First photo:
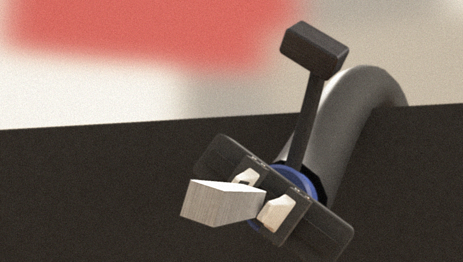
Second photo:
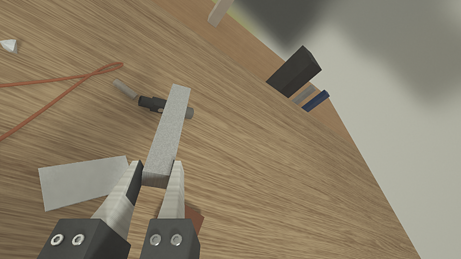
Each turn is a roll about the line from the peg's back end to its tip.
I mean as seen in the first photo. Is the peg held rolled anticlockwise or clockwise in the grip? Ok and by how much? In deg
20° anticlockwise

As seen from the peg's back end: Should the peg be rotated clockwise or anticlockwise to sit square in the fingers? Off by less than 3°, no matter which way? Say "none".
Anticlockwise

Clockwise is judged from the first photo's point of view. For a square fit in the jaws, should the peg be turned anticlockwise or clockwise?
Clockwise
